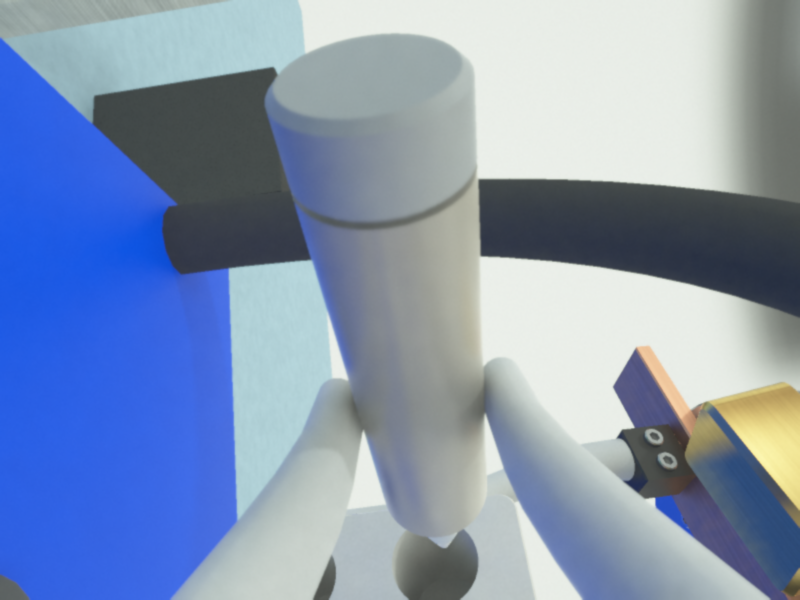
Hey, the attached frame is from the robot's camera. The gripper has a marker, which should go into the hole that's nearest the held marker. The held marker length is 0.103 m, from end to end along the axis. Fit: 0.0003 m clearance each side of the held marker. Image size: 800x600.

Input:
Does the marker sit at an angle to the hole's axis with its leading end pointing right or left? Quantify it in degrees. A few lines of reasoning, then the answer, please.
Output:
Leading end at (444,543)
50 mm back along its center line: (422,410)
If it were straight, that would be at (409,413)
The difference has a component of 12.8 px right
At about 6.55 px/mm, that's 12.8 / 6.55 = 2.0 mm
Its rear end leans asin(2.0 / 50) = 2° that way, so its leading end points left
Answer: 2° left
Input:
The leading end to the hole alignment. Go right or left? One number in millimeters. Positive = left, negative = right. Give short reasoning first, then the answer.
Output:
Leading end at (444,543), hole at (434,560)
Gap along the axis ≈ 7.6 mm
Pushed straight in, it lands at (447,557)
Its miss has a component of 13.5 px right
Scale that way ≈ 4.5 px/mm
Offset = 13.5 / 4.5 = 3.0 mm
Answer: 3.0
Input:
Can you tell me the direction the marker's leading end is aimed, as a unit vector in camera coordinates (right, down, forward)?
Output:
[0.12, 0.70, 0.70]
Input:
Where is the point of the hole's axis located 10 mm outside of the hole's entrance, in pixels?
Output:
(429,542)
